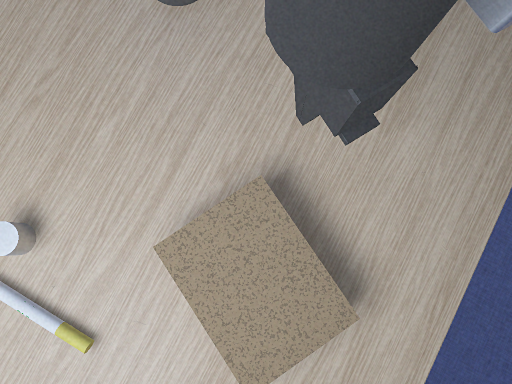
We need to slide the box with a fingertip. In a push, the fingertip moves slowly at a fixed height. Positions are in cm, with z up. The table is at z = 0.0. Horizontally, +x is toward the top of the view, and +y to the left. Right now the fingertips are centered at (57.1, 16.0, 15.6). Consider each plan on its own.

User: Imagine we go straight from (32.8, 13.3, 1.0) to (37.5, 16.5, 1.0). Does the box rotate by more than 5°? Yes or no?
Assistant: No

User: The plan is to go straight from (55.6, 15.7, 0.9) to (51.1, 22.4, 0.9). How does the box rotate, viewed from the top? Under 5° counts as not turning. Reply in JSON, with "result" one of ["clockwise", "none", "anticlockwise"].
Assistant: {"result": "anticlockwise"}

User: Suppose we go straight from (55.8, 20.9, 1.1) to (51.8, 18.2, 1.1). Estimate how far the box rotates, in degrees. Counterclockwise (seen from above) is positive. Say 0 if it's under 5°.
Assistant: -12

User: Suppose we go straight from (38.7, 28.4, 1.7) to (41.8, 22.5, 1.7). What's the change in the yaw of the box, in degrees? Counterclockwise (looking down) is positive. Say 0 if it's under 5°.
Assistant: 0

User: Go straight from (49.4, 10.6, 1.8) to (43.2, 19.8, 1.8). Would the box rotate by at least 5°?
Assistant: No.

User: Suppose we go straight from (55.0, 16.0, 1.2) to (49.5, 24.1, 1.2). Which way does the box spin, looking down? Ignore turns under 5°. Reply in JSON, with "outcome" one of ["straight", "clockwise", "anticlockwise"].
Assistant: {"outcome": "anticlockwise"}
